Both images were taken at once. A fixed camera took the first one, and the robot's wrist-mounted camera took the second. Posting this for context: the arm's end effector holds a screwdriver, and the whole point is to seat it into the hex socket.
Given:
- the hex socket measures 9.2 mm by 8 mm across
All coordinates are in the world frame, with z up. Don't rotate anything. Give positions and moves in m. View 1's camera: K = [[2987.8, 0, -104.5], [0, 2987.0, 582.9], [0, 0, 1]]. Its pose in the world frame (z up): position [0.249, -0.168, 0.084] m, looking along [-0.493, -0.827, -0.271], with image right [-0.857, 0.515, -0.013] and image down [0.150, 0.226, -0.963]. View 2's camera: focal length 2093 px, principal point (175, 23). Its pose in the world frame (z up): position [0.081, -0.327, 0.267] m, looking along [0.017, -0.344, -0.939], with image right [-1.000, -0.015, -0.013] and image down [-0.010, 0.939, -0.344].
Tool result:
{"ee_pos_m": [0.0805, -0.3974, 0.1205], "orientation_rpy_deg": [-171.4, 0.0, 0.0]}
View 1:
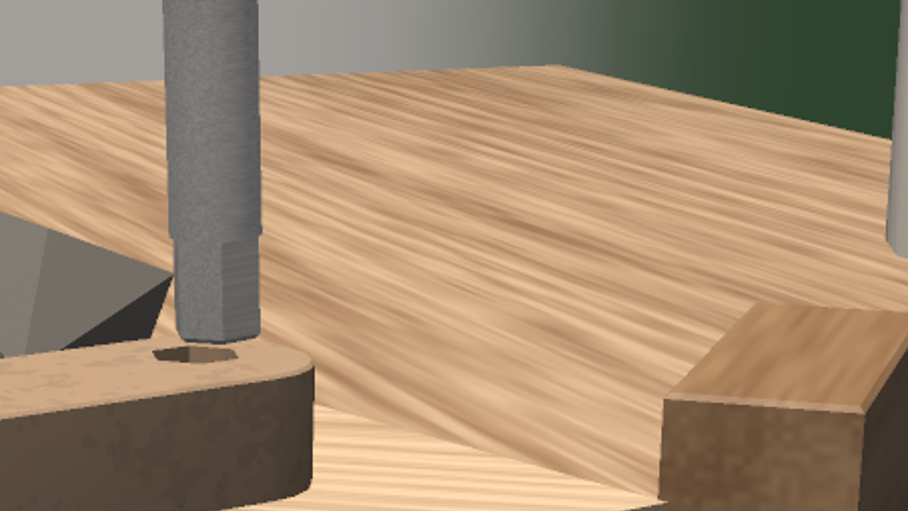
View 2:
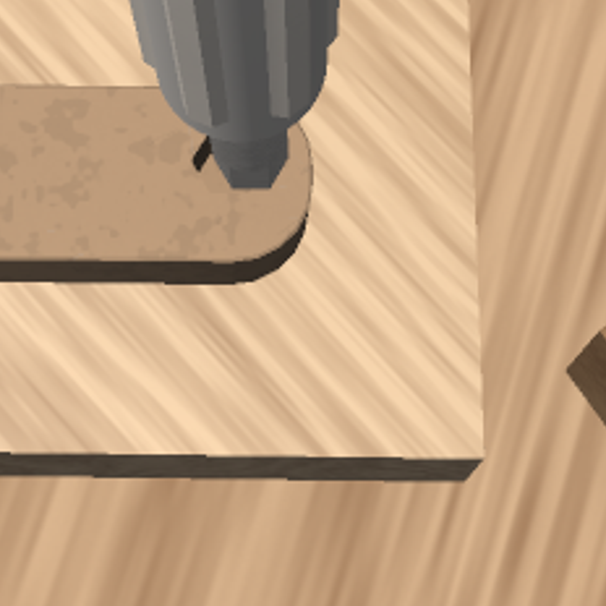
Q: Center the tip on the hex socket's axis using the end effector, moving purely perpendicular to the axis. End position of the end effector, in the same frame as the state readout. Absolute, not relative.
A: [0.0831, -0.3976, 0.1205]
